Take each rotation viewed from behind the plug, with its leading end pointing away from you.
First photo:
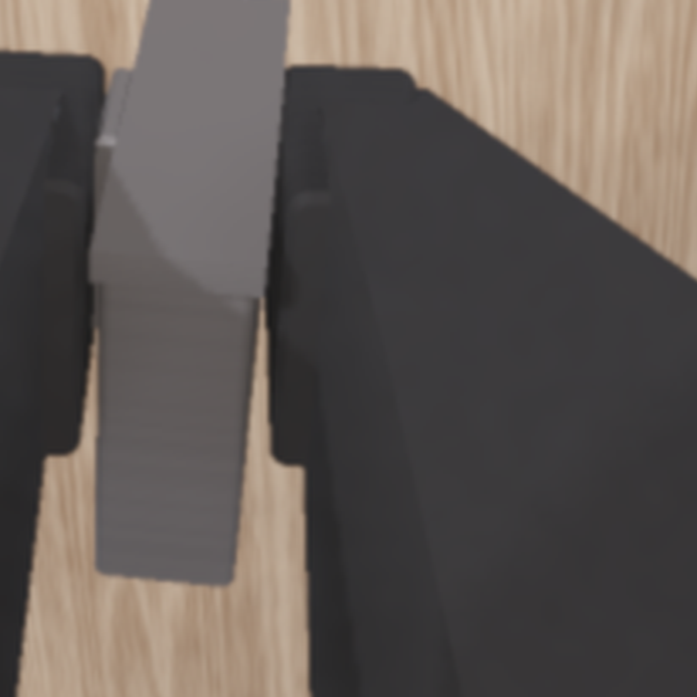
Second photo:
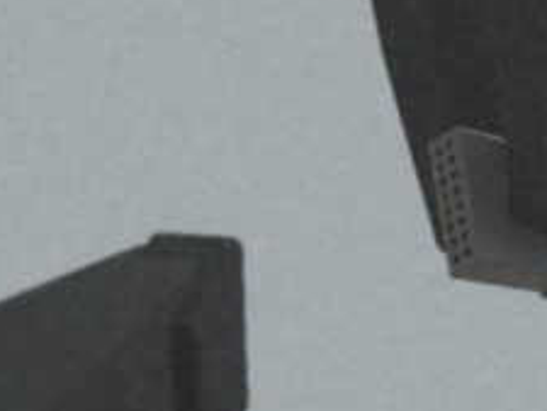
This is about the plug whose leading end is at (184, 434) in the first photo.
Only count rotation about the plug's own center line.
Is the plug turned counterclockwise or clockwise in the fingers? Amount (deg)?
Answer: 4° clockwise

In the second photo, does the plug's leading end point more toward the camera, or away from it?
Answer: Toward

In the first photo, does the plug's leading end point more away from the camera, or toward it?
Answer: Away

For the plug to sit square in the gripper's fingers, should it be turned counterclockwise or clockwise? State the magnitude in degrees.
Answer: 4° counterclockwise
